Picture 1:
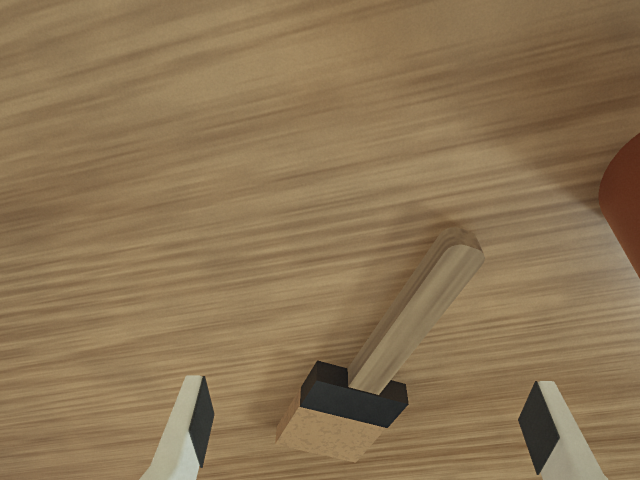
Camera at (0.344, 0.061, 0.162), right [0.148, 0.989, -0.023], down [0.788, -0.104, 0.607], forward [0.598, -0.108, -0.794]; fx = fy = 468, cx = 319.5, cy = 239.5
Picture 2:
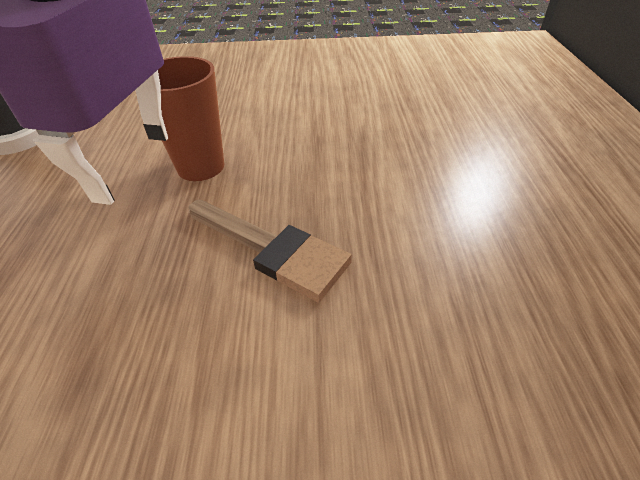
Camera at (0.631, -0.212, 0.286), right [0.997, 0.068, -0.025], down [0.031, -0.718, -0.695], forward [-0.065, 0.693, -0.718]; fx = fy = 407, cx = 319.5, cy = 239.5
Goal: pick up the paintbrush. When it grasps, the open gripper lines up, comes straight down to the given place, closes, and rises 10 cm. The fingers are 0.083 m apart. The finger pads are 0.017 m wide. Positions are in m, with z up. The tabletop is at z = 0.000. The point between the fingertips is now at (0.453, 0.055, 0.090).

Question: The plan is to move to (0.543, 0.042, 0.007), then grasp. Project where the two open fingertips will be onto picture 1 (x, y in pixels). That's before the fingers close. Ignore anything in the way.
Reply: (268, 361) and (428, 364)

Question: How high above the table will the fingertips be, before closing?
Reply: 0.007 m

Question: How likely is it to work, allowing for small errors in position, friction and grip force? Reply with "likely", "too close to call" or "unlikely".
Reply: likely
